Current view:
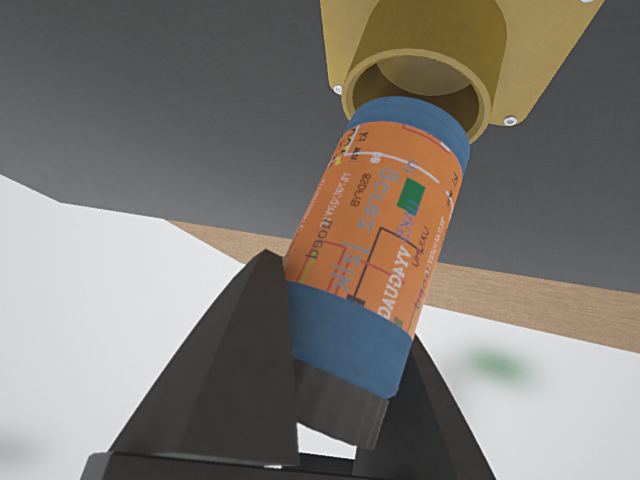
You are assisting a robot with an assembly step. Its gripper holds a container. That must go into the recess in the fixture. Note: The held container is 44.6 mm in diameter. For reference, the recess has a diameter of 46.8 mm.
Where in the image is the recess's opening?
(410, 113)
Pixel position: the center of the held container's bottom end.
(406, 141)
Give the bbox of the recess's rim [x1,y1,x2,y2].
[351, 60, 477, 151]
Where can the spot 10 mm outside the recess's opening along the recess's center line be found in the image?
(404, 134)
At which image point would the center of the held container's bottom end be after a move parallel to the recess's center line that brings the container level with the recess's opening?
(414, 116)
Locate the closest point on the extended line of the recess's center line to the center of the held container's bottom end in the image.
(403, 137)
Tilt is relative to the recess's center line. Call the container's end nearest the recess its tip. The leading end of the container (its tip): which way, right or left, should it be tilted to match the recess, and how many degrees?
Left, 4°
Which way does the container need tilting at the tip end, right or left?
Left
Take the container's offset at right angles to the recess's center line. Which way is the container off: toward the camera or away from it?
Away from the camera, 1.5 mm.
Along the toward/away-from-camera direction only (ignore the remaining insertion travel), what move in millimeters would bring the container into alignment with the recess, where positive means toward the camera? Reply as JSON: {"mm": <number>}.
{"mm": 1.5}
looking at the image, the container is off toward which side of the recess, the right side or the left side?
the right side
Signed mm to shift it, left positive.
1.7 mm
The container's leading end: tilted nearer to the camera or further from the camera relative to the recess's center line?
Further
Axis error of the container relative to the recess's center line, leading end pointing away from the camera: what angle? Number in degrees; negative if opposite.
+4
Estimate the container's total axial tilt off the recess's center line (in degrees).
5
